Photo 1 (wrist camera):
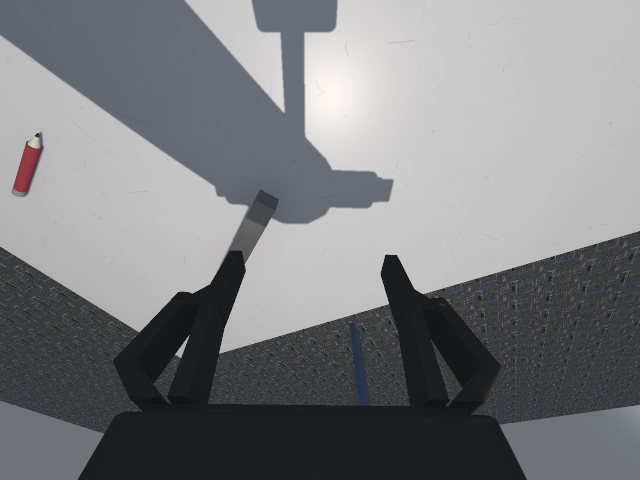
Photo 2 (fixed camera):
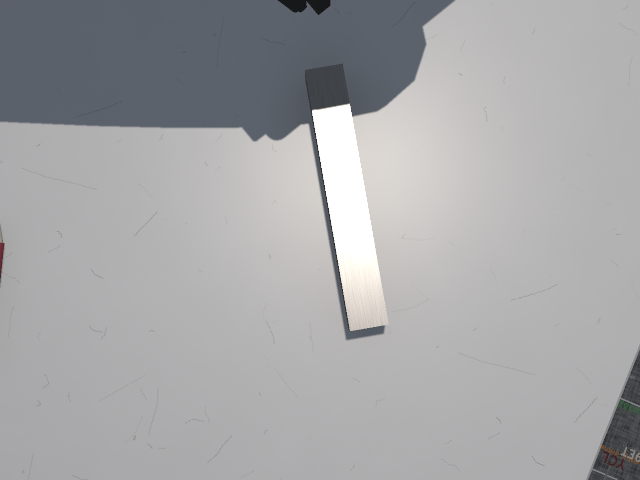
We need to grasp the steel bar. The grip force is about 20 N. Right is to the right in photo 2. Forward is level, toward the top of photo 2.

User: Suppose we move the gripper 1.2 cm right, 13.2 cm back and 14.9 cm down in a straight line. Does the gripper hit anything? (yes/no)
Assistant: yes
